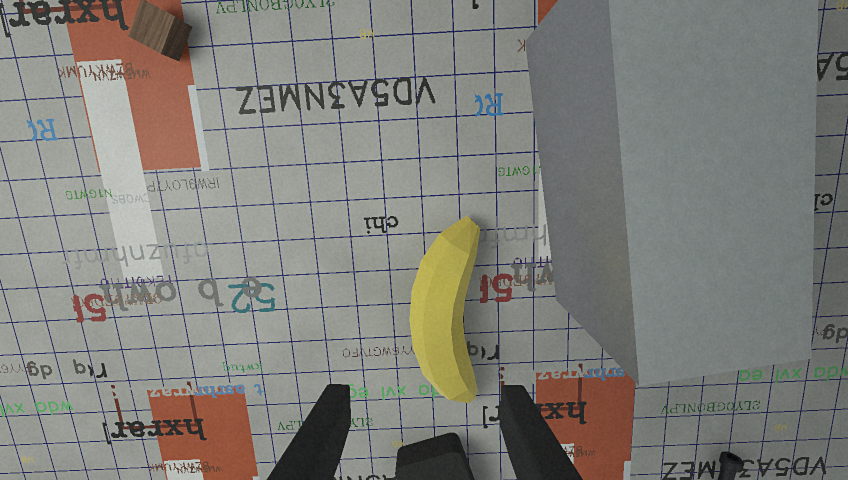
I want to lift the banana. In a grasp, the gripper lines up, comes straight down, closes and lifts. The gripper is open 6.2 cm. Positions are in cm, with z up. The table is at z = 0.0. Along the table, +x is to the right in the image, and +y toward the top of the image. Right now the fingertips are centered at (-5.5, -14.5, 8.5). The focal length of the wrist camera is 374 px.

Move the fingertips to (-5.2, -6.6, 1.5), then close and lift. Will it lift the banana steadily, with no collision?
No.

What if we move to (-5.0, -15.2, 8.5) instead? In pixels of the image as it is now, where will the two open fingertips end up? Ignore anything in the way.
(363, 420) and (512, 421)

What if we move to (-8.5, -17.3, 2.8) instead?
(319, 387) and (426, 387)
